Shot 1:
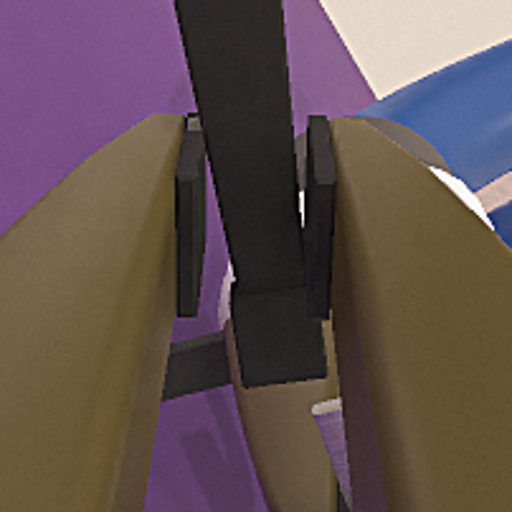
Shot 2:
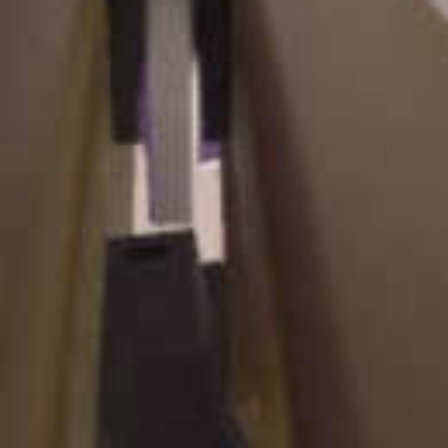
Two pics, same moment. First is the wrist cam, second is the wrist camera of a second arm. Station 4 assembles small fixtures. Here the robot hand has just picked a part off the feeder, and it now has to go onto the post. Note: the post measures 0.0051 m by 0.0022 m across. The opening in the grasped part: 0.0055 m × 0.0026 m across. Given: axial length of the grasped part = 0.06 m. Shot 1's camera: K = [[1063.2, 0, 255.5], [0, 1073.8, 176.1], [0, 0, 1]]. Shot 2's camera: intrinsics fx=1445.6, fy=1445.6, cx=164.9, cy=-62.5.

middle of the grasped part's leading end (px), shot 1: (285, 370)
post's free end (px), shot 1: (329, 406)
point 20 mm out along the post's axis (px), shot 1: (288, 292)
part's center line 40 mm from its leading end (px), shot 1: (238, 62)
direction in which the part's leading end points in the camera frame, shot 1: [0.15, 0.96, 0.24]
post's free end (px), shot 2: (173, 217)
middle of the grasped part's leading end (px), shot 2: (146, 253)
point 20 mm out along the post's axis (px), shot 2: (175, 332)
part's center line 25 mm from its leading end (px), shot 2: (182, 424)
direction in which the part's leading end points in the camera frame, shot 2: [-0.17, -0.90, -0.40]
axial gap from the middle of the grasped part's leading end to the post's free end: 11.7 mm
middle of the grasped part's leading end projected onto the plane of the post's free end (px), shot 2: (143, 183)
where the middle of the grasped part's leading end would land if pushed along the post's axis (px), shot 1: (310, 436)

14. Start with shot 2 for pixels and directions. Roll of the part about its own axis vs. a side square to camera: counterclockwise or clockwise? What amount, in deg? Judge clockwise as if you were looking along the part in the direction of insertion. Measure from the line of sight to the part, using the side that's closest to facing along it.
counterclockwise, 10 degrees

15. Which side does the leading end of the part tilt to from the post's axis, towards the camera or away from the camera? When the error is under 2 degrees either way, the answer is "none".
away

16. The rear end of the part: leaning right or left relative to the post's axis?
right

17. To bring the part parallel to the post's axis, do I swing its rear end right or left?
left

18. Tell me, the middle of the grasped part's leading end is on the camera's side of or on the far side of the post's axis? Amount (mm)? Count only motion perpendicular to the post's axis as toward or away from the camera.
far side, 4.8 mm

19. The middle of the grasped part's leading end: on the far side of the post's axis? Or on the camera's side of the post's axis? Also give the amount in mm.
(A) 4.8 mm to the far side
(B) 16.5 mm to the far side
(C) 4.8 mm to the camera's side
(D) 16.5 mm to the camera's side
A

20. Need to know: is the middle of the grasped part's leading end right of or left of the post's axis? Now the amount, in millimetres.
left, 3.1 mm

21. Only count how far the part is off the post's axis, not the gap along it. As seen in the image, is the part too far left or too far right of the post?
Too far left

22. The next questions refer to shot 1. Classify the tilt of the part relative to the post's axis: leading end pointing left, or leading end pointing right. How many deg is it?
left, 11 degrees

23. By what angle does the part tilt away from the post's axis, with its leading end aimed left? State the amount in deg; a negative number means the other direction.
11
